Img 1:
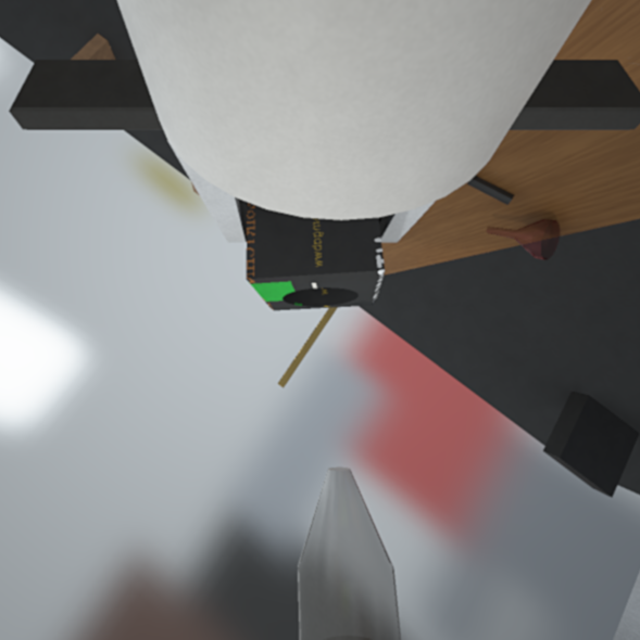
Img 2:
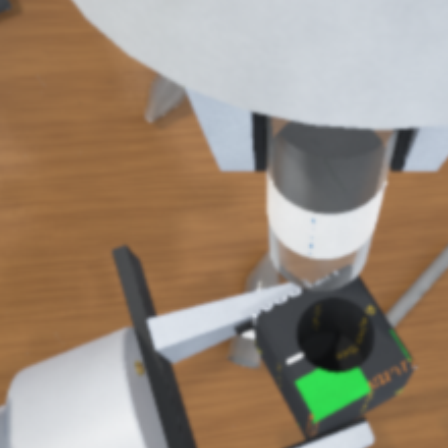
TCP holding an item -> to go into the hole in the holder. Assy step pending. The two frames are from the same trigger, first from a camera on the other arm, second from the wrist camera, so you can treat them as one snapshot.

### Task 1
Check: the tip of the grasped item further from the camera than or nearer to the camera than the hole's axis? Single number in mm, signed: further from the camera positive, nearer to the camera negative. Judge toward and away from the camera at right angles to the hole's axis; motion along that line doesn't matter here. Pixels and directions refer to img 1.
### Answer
-8.4
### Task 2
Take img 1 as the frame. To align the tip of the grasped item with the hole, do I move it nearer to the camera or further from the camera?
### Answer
Further
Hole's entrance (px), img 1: (320, 297)
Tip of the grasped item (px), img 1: (338, 468)
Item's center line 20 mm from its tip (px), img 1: (345, 564)
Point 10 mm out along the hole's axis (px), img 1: (321, 329)
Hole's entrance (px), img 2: (335, 334)
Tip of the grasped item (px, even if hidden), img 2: (314, 279)
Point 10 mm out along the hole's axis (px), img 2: (337, 323)
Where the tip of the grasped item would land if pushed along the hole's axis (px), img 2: (308, 339)
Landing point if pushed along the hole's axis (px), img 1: (327, 290)
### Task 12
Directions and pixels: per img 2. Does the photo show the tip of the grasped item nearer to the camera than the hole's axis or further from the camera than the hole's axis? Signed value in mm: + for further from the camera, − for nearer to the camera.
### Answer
-3.1
